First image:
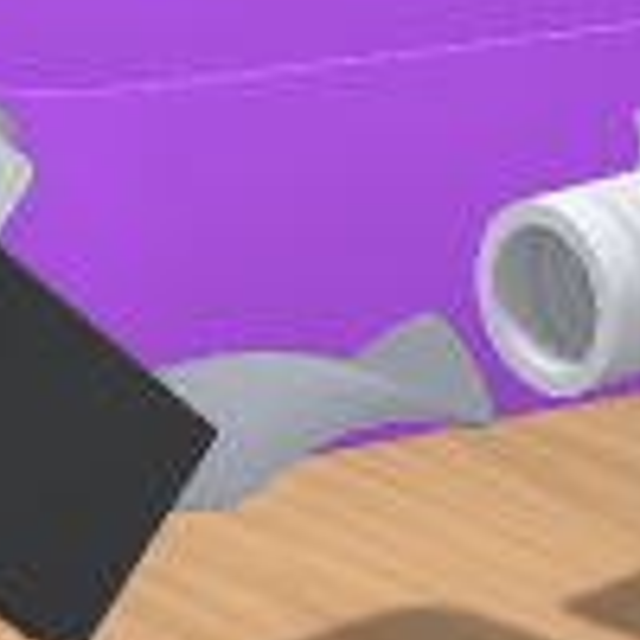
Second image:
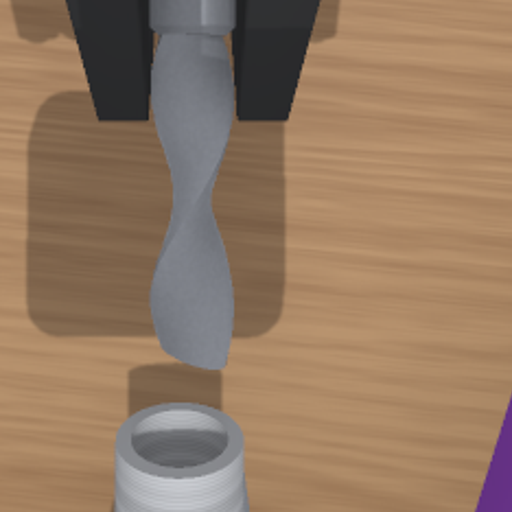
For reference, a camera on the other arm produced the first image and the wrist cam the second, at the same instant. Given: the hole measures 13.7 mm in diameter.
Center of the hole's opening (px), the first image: (544, 299)
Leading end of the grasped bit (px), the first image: (454, 370)
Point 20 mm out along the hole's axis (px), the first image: (371, 351)
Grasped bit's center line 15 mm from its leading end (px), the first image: (319, 406)
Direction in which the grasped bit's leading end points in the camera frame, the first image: [0.69, -0.17, 0.70]
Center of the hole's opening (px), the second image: (179, 436)
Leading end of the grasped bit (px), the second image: (191, 353)
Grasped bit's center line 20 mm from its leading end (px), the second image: (192, 218)
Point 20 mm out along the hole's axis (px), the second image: (179, 292)
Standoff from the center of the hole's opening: 9 mm
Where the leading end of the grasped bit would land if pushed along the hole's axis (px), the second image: (191, 418)
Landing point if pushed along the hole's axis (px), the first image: (533, 345)
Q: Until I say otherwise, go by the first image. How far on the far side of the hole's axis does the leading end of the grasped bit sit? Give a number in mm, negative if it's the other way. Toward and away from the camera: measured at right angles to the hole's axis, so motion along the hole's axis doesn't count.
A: 3
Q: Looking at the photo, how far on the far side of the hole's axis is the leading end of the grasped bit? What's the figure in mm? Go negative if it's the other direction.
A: 3
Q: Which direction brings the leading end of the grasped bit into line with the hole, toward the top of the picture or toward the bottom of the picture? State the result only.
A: Up
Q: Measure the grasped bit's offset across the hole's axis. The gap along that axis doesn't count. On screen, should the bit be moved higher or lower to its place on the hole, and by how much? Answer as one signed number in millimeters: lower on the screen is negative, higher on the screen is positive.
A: +4 mm
